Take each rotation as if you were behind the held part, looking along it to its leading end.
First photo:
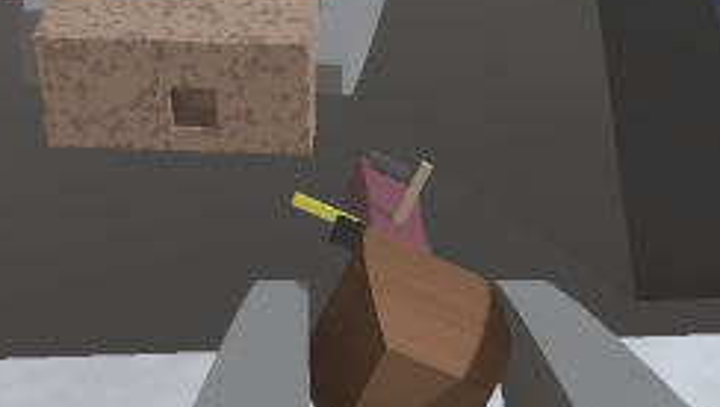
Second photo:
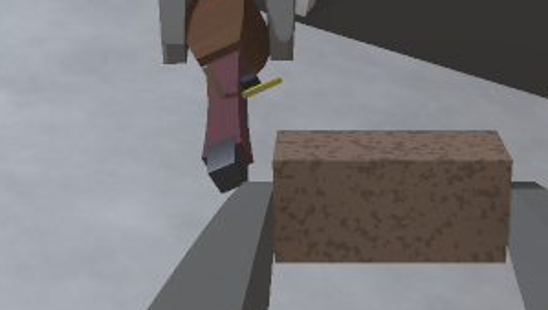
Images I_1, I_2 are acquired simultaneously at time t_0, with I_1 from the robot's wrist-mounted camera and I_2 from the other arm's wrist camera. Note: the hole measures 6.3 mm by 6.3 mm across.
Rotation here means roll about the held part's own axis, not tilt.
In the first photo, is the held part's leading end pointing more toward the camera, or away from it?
away

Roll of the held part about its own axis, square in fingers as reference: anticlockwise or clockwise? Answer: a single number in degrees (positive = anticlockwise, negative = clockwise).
-24.9
